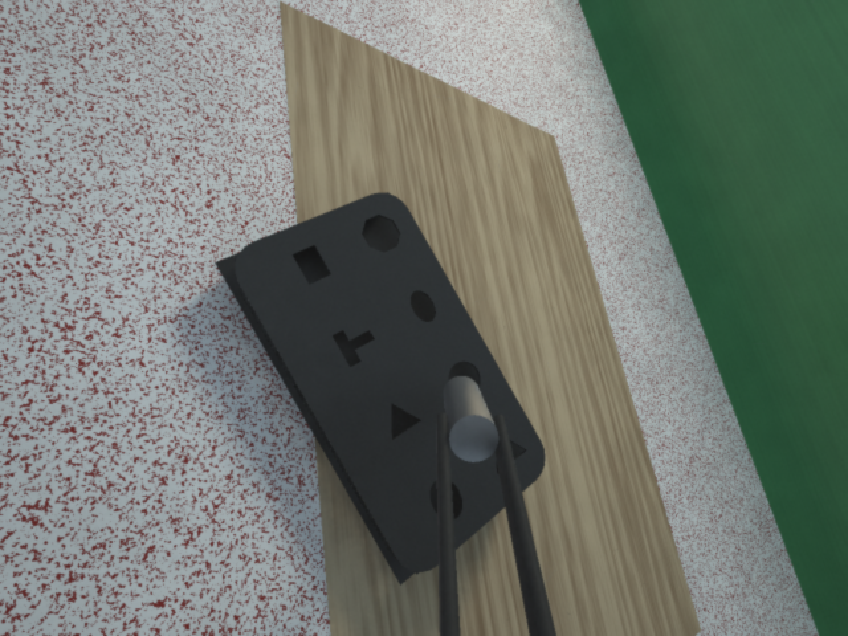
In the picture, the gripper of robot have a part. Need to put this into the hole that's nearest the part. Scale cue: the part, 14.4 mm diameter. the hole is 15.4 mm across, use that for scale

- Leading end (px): (461, 393)
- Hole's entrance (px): (464, 378)
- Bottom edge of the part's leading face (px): (463, 411)
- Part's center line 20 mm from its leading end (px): (466, 410)
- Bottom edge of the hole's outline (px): (467, 396)
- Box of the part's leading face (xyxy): [443, 376, 479, 411]
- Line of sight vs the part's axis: 17°
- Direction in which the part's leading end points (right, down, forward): [0.00, -0.13, 0.99]
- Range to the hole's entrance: 19.4 cm
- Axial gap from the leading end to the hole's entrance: 15.4 mm
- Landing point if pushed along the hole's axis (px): (445, 395)

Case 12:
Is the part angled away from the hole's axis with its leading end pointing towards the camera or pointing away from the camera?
Away

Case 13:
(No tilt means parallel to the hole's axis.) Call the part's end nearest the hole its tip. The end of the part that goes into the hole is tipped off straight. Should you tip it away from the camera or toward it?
toward

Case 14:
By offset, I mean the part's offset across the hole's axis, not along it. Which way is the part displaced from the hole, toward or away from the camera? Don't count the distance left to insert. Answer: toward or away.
toward

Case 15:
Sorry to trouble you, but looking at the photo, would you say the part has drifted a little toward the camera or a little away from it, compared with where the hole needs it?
toward

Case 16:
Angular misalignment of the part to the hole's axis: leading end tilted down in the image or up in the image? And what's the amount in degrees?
16° up

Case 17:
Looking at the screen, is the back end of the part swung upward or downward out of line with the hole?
downward

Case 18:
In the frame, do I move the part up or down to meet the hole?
up

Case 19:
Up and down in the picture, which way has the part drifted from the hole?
Down
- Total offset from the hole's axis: 11.6 mm
